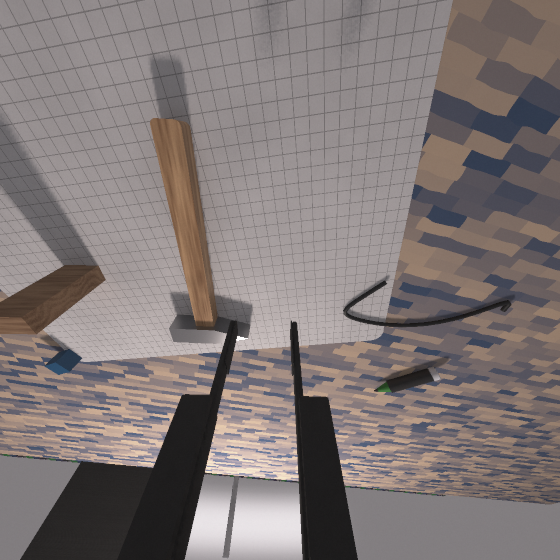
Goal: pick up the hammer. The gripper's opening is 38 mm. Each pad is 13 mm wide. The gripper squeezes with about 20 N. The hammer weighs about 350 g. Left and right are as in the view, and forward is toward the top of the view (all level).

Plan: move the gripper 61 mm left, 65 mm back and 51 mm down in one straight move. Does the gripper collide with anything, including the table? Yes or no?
No

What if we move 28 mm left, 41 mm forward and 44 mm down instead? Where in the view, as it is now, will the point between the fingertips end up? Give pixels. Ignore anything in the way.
(229, 248)

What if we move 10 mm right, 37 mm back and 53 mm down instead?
(278, 314)

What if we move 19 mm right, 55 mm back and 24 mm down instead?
(287, 349)

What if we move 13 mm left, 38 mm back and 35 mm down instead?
(255, 327)
